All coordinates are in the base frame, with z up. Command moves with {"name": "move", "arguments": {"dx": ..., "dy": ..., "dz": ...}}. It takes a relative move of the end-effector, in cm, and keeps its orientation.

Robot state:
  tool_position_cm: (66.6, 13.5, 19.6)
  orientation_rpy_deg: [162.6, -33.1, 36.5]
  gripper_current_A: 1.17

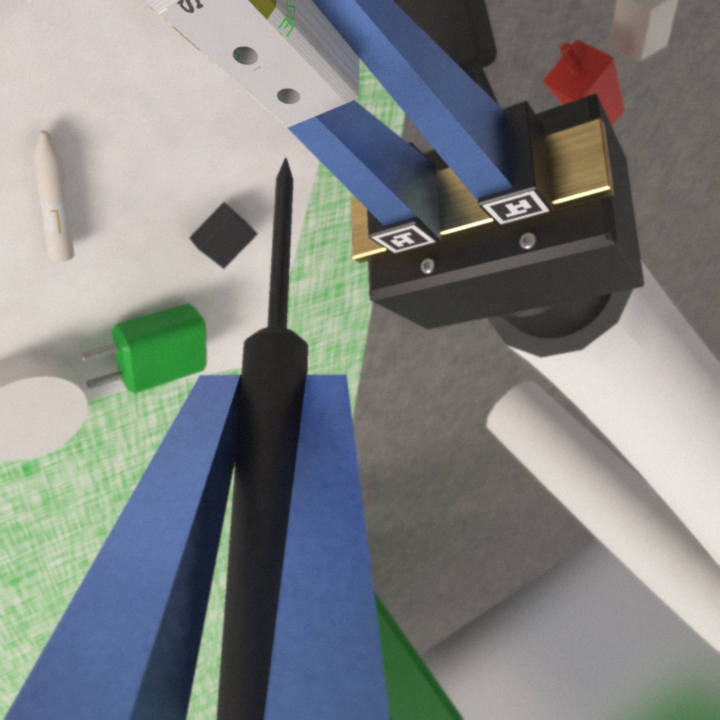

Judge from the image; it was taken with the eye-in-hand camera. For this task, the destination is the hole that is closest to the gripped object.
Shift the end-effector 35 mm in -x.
{"name": "move", "arguments": {"dx": -3.5, "dy": 0.0, "dz": 0.0}}
